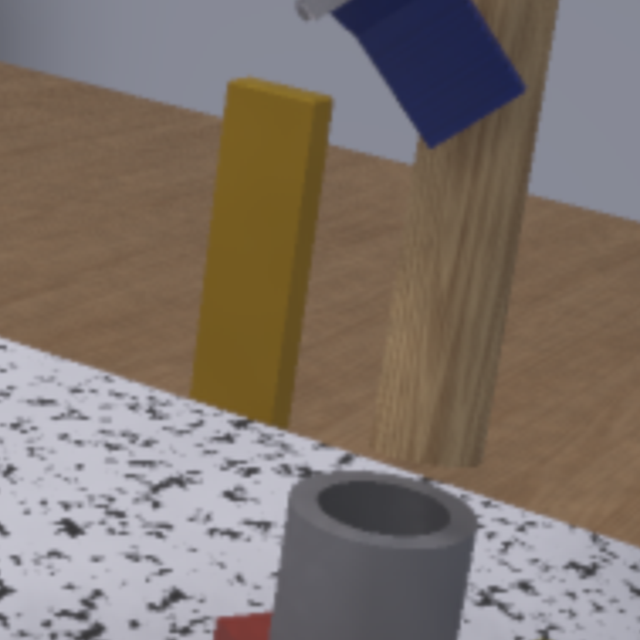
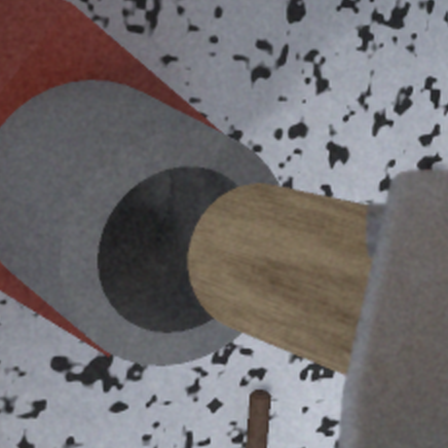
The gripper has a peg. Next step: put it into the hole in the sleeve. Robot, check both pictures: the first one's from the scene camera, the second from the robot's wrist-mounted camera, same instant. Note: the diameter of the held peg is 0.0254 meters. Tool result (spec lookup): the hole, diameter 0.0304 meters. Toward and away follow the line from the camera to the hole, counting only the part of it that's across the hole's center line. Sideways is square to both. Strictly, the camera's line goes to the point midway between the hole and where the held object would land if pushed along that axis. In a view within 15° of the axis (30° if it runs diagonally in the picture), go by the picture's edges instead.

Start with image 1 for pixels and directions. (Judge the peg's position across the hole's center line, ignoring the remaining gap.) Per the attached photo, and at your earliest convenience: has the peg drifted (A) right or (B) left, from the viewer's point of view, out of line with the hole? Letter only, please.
A
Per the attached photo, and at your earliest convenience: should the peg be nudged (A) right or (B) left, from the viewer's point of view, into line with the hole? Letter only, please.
B
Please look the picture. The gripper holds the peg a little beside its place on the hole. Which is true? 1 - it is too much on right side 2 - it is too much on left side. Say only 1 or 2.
1
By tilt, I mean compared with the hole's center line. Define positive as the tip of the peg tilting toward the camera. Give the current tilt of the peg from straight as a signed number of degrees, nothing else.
11
